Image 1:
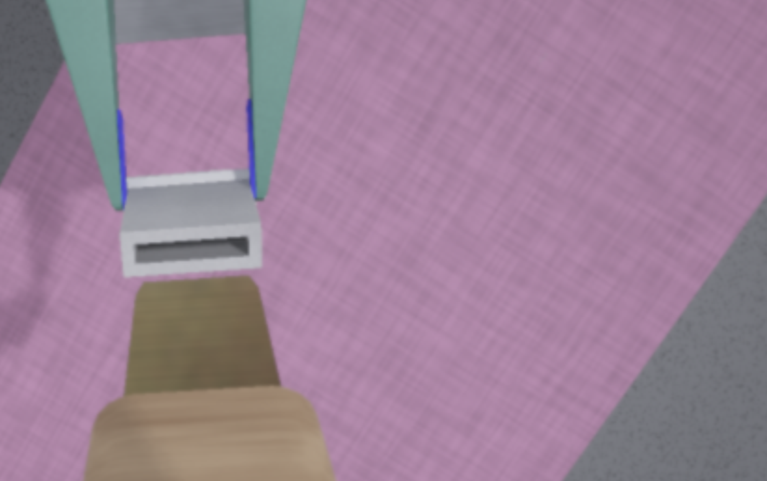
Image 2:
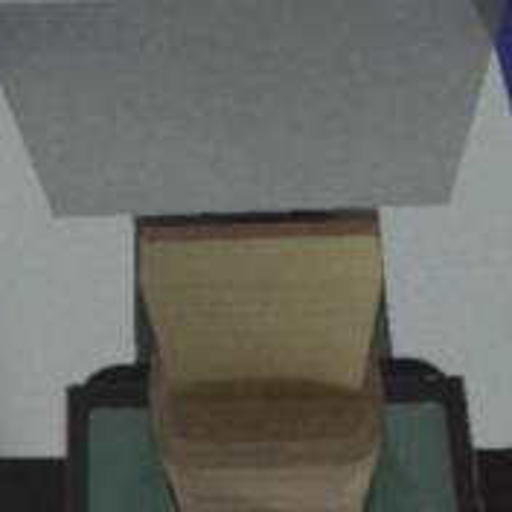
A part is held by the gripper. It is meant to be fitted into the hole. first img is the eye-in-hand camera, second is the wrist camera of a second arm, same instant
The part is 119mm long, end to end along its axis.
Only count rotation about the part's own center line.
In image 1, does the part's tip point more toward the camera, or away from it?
Away
